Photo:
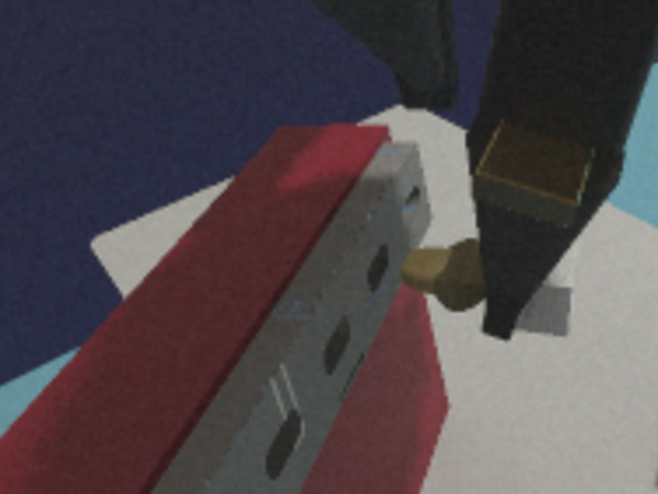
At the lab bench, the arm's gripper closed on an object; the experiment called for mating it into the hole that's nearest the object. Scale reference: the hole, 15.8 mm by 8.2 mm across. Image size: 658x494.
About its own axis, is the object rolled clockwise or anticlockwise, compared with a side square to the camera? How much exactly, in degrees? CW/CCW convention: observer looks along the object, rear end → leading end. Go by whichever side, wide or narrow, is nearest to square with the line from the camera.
Can't tell exactly from this view: somewhere between 26° anticlockwise and 54° anticlockwise. I'd look again from closer, or from another side.
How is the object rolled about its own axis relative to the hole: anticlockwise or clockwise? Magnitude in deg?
Unclear from this view: somewhere between 31° clockwise and 3° clockwise. I'd look again from closer, or from another side.
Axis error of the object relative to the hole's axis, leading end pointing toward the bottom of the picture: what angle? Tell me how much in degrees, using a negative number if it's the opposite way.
-5
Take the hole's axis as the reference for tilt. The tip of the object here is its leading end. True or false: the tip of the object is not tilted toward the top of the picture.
False
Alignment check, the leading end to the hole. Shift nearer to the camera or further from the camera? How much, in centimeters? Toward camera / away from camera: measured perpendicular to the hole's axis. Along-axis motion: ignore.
Hard to tell from this view: somewhere between 0.30 cm further and 1.40 cm further. I'd look again from closer, or from another side.
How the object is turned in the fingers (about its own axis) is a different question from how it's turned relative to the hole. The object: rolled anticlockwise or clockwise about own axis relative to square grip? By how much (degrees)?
Hard to tell from this view: somewhere between 28° clockwise and 1° anticlockwise. I'd look again from closer, or from another side.
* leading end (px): (405, 266)
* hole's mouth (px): (378, 267)
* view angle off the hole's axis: 68°
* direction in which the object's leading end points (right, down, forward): [-0.99, -0.10, 0.14]
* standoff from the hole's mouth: 0.99 cm
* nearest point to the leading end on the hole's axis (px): (413, 268)
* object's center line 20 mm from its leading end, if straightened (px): (479, 268)
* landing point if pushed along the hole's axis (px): (370, 265)
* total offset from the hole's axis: 0.58 cm
